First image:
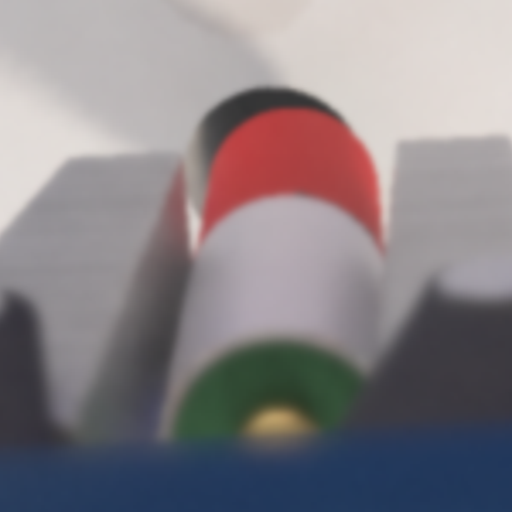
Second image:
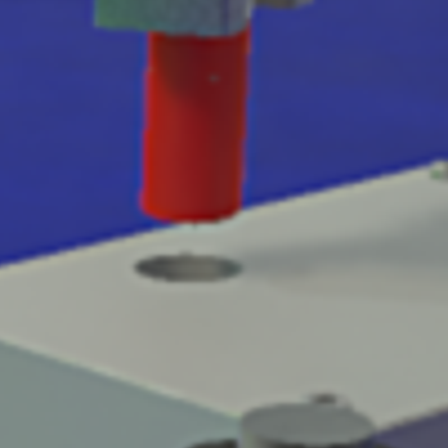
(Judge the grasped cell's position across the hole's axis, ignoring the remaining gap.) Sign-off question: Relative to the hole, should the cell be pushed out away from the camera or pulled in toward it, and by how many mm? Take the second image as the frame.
Out away from the camera, 2.0 mm
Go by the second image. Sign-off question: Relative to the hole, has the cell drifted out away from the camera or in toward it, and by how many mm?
In toward the camera, 2.0 mm
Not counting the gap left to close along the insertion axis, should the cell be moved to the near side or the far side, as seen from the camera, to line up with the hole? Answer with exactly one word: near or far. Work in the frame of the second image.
far
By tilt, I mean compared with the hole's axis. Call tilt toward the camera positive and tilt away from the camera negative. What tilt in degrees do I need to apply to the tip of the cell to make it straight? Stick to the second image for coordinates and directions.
+4°
